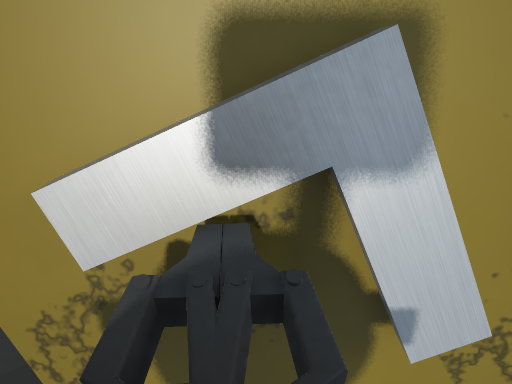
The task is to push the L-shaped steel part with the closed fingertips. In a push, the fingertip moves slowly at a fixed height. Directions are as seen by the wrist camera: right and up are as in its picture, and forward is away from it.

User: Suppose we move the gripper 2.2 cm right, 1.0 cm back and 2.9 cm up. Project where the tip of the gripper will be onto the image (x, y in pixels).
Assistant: [296, 144]

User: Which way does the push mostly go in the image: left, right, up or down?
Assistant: up

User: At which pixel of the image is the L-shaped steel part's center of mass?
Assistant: [305, 194]

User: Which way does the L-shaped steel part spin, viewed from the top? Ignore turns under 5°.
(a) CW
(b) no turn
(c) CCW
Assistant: a
